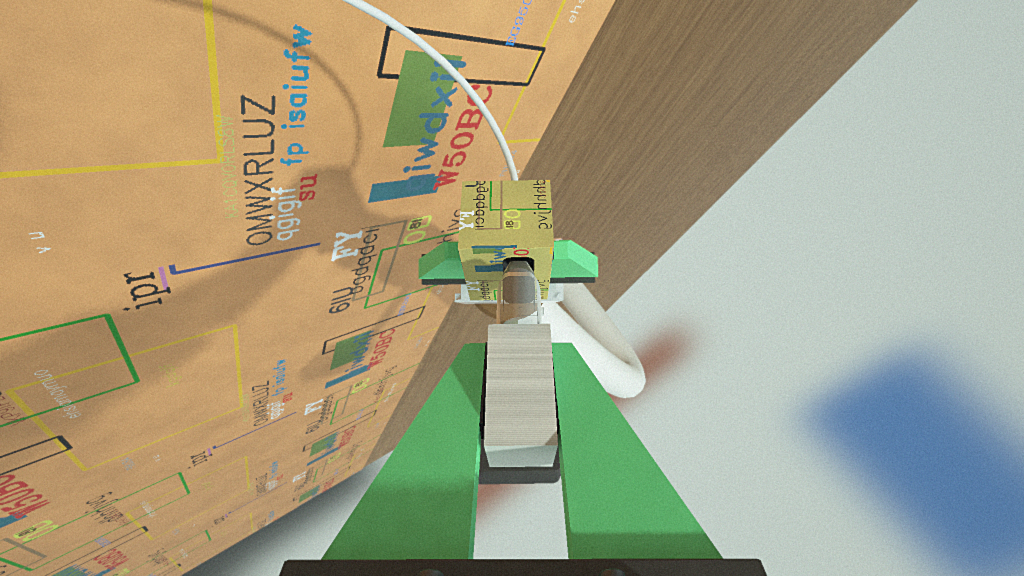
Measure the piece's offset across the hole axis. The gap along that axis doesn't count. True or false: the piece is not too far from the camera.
True

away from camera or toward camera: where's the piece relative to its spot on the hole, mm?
toward camera, 2 mm

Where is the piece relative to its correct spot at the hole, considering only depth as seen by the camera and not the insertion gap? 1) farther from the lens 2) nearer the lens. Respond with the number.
2

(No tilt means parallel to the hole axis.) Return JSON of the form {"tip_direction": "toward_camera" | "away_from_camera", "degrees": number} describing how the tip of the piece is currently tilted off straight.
{"tip_direction": "away_from_camera", "degrees": 7}

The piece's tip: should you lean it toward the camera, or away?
toward

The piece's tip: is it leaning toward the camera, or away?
away
